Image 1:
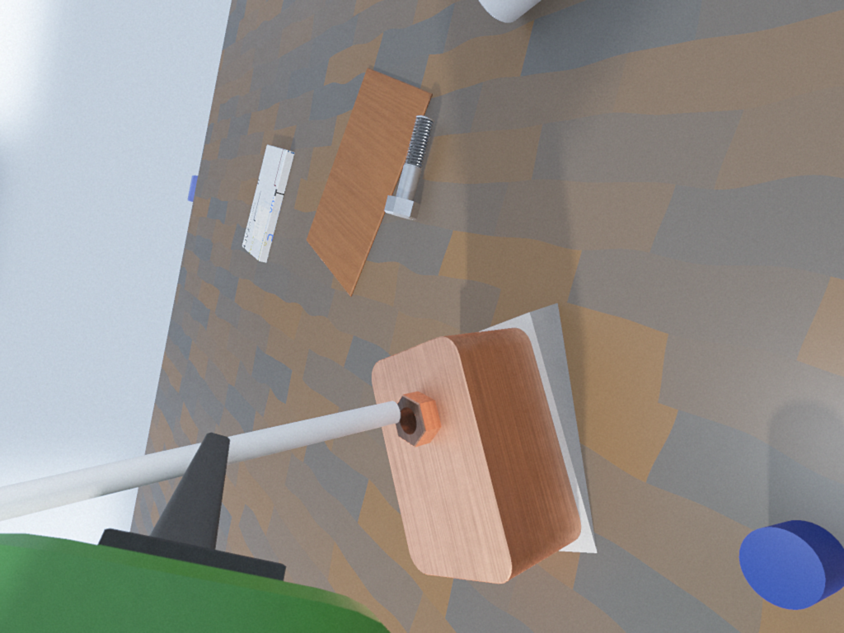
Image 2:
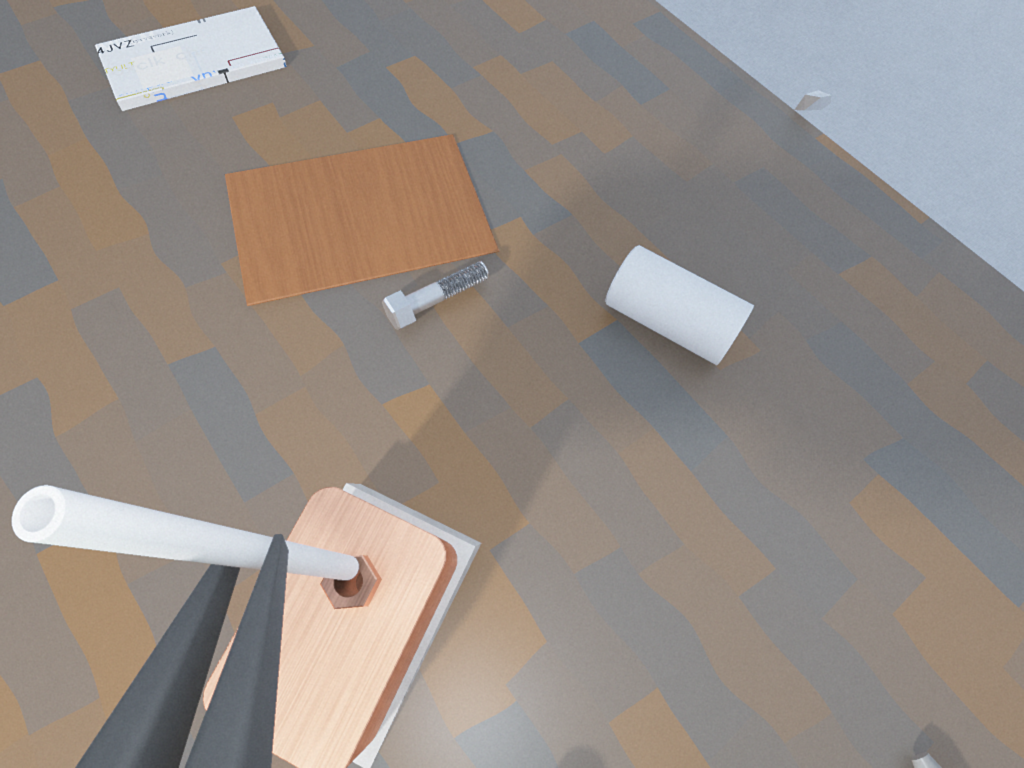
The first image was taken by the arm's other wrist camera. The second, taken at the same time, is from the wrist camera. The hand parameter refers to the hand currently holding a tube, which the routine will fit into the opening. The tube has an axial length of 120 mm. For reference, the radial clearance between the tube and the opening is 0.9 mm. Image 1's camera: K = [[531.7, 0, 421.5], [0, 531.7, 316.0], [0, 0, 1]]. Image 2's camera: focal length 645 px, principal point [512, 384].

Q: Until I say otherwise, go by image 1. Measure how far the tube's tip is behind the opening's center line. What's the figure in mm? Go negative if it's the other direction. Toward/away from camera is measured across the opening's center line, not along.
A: 2
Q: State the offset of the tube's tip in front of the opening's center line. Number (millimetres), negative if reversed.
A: -2
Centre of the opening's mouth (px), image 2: [348, 581]
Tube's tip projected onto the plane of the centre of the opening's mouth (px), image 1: [402, 410]
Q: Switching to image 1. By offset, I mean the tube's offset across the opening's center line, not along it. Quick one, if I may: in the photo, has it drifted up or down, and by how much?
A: Up, 4 mm
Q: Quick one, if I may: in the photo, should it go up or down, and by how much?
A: Down, 4 mm
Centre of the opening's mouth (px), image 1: [407, 420]
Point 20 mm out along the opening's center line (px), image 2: [329, 581]
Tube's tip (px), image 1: [394, 412]
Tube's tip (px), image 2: [346, 567]
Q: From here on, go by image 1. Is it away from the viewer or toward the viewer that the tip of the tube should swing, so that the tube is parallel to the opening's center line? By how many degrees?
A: Away, 4.9 degrees
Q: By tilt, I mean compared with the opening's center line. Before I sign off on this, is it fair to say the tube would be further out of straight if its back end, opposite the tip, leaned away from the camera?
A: Yes
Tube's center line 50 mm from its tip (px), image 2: [273, 554]
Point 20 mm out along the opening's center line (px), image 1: [357, 433]
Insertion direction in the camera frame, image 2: [0.02, 0.29, 0.96]
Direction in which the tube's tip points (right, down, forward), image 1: [0.81, -0.09, 0.58]
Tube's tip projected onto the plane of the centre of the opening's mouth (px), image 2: [349, 567]
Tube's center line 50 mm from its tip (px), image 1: [243, 447]
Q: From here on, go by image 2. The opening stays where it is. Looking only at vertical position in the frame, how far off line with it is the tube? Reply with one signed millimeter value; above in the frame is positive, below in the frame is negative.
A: +4 mm
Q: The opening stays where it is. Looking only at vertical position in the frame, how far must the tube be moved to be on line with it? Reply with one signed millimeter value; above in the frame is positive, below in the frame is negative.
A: -4 mm
